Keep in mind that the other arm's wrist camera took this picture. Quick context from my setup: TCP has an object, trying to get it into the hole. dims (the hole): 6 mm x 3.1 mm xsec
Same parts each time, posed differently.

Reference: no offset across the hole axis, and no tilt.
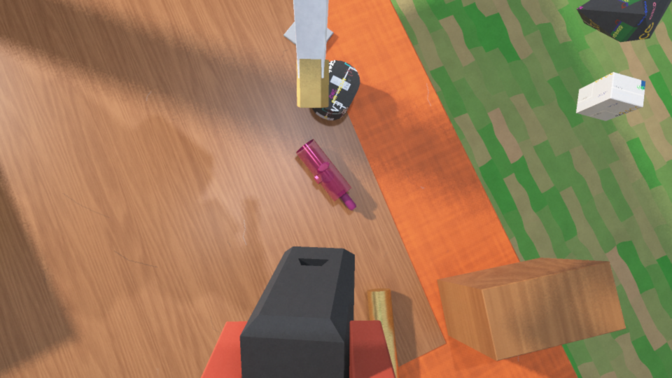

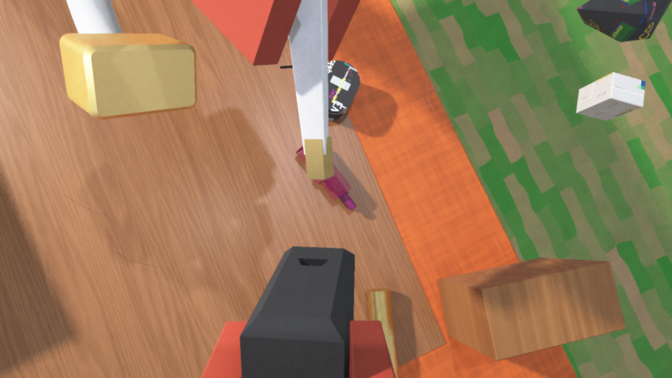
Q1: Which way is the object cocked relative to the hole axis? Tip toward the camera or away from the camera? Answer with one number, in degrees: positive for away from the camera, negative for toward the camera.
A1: +2.3
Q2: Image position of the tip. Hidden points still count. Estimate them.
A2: [318, 177]
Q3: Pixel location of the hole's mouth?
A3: [312, 262]
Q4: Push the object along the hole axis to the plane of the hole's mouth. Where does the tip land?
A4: [318, 248]

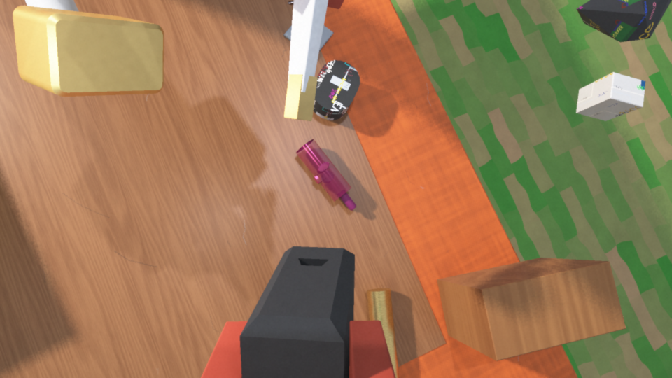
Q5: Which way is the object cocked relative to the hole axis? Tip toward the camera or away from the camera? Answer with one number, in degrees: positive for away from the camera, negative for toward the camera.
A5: -5.6
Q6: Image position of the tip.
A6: [296, 119]
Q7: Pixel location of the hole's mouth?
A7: [312, 262]
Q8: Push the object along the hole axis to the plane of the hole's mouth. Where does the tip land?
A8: [297, 251]

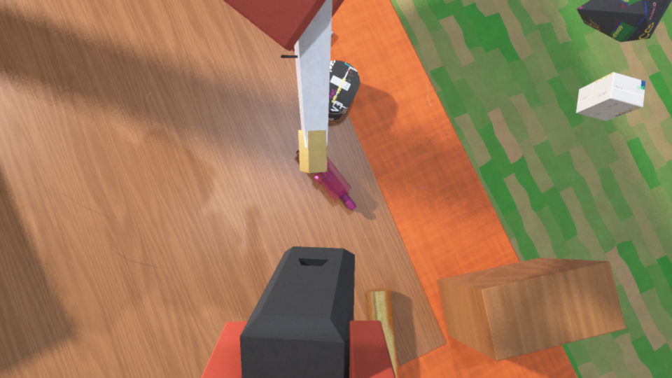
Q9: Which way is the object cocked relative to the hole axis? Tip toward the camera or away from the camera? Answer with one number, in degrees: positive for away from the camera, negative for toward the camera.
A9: -2.0
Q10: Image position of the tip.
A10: [315, 171]
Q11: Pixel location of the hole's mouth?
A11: [312, 262]
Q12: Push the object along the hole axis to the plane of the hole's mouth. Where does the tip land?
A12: [316, 250]

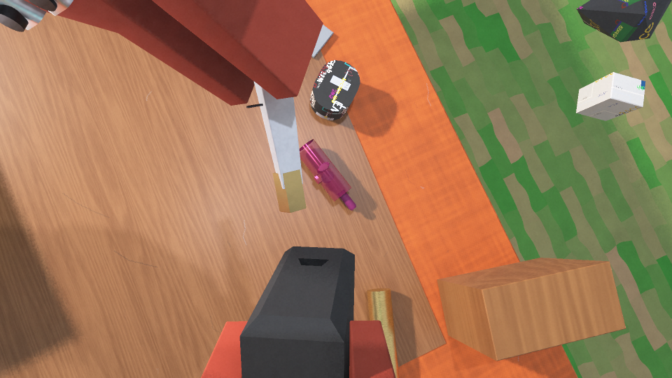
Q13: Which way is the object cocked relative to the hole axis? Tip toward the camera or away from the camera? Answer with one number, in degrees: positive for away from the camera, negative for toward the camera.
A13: -1.3
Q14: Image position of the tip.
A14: [295, 209]
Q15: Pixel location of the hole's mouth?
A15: [312, 262]
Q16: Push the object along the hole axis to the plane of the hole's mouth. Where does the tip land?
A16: [295, 248]

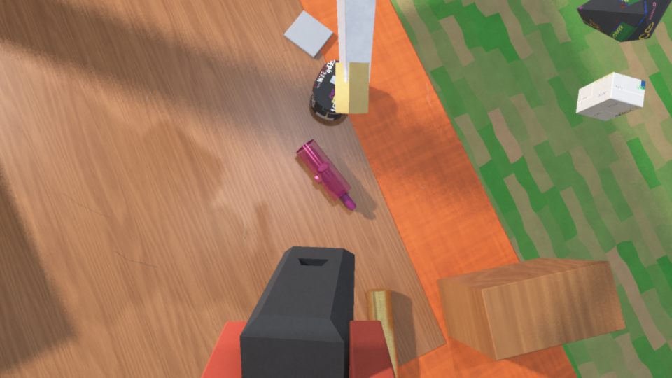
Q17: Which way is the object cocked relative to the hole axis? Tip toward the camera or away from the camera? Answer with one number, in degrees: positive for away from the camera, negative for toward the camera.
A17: 0.0
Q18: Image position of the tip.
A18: [354, 113]
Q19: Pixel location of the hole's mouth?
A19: [312, 262]
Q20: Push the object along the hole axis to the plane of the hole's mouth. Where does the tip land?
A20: [351, 271]

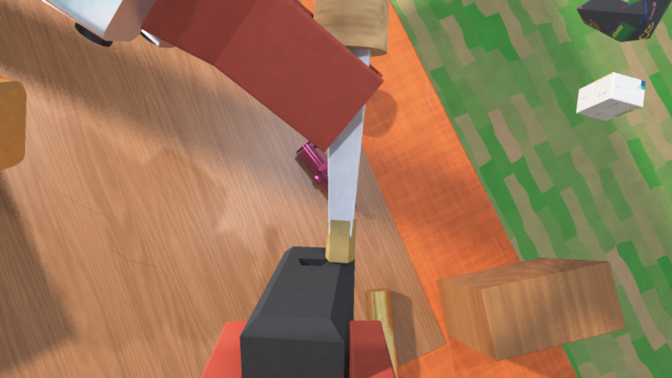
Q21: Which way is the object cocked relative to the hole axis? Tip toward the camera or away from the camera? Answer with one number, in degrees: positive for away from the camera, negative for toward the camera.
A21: -9.0
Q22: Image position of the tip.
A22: [339, 260]
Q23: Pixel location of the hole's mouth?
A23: [312, 262]
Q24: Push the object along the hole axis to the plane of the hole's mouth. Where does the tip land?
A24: [339, 262]

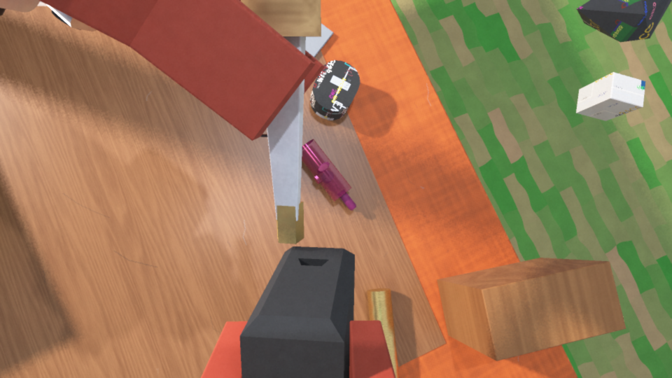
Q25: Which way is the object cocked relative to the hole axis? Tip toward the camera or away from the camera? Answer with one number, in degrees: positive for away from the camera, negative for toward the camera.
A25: +4.8
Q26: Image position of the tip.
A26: [288, 240]
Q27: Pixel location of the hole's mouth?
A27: [312, 262]
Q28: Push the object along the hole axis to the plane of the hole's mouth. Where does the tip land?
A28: [289, 251]
